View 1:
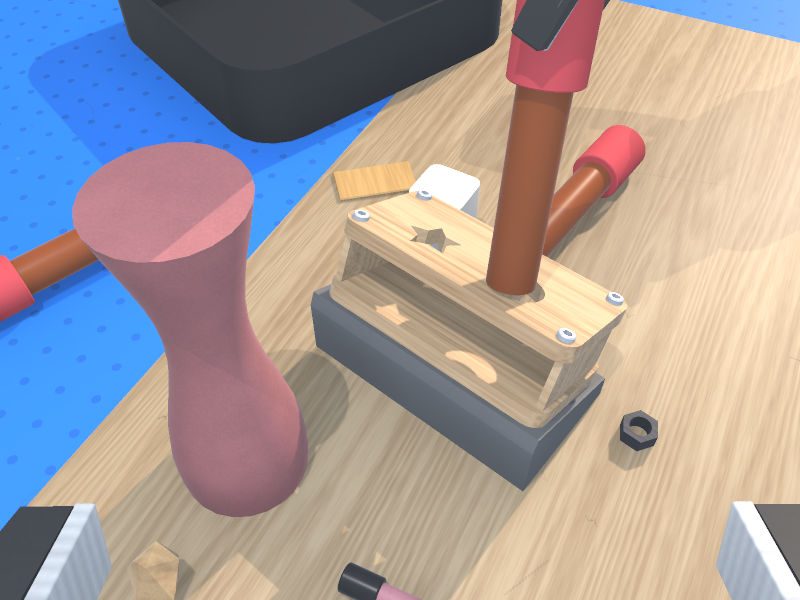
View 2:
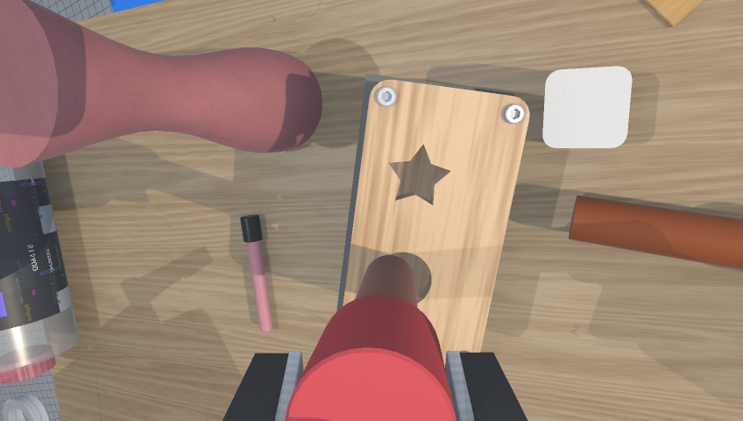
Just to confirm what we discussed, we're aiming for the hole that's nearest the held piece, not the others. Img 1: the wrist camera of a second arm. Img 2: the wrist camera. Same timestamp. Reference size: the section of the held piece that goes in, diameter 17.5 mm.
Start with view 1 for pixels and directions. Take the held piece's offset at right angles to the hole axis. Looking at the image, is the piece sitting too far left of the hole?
Yes
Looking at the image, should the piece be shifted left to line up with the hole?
No
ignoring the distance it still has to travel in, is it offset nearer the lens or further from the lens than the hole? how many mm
nearer the lens, 4.2 mm
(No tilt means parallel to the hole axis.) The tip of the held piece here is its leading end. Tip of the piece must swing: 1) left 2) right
1
